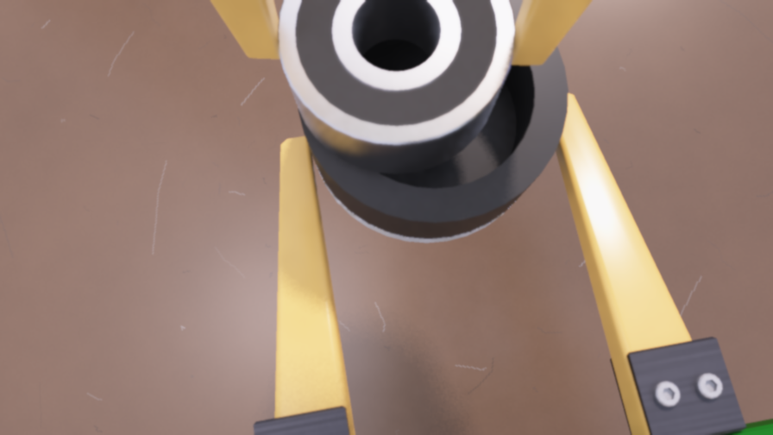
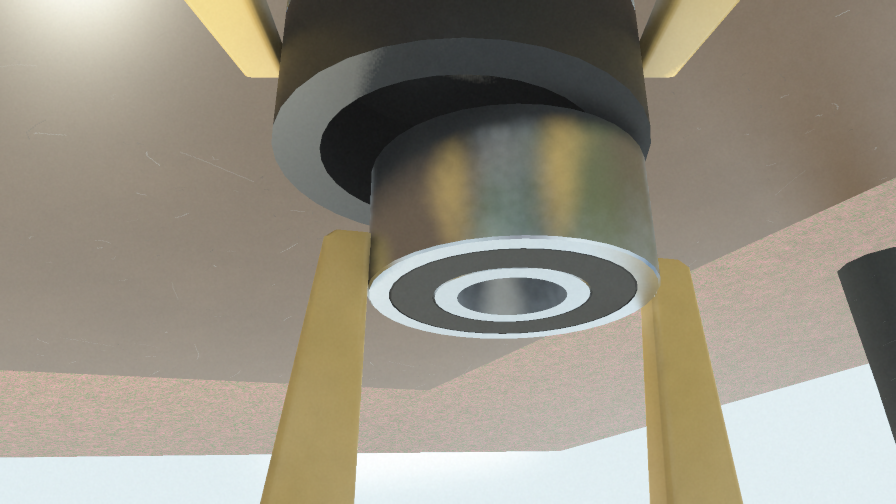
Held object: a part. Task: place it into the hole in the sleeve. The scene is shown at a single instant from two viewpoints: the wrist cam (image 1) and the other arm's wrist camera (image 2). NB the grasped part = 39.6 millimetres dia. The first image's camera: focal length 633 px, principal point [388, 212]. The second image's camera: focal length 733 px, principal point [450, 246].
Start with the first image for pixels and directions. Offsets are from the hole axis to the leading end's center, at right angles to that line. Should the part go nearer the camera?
Yes

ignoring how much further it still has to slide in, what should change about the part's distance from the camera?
make it closer

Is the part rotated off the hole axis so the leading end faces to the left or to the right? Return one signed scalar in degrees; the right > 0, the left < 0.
0.5

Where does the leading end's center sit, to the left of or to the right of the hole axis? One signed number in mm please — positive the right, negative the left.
-7.5

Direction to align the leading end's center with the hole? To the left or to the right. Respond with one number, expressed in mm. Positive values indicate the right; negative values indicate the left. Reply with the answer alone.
7.5

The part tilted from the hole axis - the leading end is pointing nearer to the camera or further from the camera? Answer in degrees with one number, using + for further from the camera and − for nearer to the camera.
0.1

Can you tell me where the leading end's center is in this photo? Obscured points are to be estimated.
[395, 75]

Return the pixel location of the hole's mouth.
[432, 89]

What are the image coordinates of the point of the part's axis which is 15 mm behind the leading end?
[396, 38]

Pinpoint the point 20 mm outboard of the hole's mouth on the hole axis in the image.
[441, 41]

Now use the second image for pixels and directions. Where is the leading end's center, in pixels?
[506, 182]

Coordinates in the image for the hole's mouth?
[460, 160]

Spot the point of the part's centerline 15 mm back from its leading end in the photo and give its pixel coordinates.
[511, 277]

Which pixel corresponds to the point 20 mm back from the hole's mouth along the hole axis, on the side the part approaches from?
[461, 291]

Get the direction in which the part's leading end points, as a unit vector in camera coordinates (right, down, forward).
[-0.01, -0.91, 0.40]

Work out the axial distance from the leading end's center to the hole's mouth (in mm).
1.6 mm

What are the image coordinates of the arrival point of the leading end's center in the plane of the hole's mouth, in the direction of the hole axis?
[506, 172]

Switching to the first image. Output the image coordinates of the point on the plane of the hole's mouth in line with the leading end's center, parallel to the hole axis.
[395, 78]
